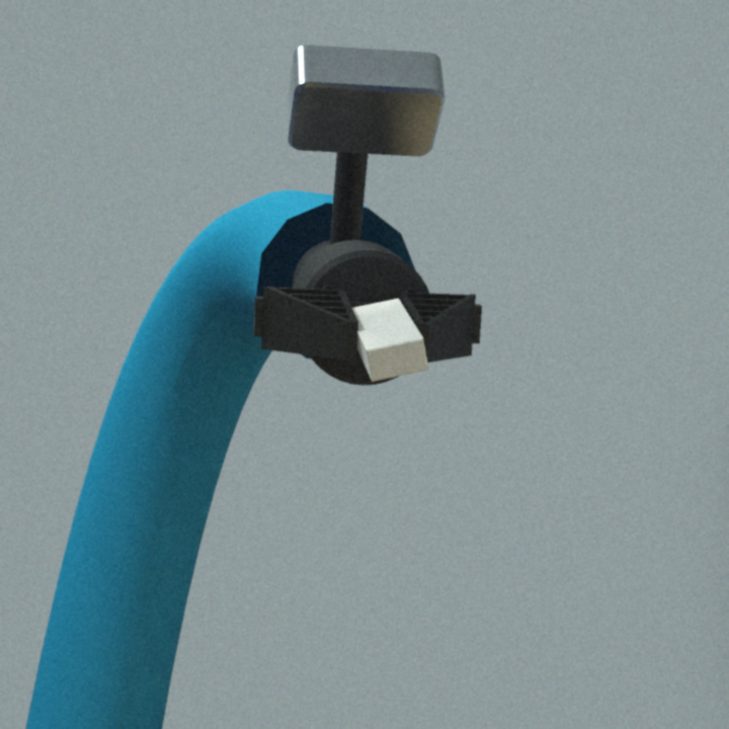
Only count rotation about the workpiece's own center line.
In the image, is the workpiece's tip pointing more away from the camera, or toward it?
toward
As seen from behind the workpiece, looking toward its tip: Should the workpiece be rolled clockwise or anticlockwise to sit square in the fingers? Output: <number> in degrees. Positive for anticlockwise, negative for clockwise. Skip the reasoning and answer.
14.0
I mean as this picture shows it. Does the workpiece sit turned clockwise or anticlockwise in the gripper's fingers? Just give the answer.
anticlockwise
